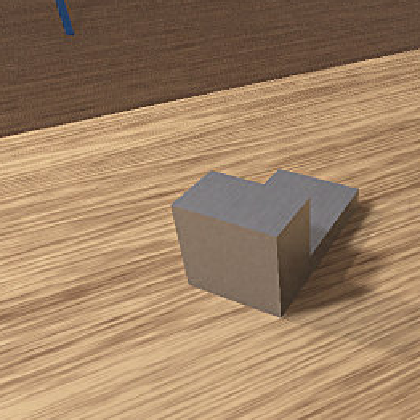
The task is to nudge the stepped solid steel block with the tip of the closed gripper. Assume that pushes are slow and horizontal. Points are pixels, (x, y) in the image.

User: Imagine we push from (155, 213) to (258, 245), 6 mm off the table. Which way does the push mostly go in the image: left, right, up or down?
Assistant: right

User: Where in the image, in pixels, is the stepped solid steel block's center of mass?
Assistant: (264, 232)

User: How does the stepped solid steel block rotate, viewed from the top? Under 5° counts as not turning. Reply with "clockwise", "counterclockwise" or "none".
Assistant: none
